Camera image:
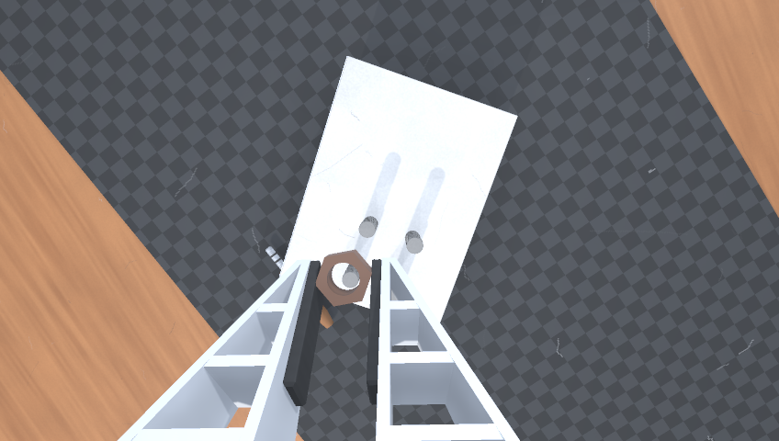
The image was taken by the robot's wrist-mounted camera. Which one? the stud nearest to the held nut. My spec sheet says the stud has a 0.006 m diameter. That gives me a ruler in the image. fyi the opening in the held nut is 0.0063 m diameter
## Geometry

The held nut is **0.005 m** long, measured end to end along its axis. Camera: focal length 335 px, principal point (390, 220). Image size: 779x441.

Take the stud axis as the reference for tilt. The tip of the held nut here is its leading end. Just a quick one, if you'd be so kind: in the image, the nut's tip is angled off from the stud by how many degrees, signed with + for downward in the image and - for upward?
+6°
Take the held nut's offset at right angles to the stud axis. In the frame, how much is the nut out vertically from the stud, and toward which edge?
2.5 mm, toward the bottom edge
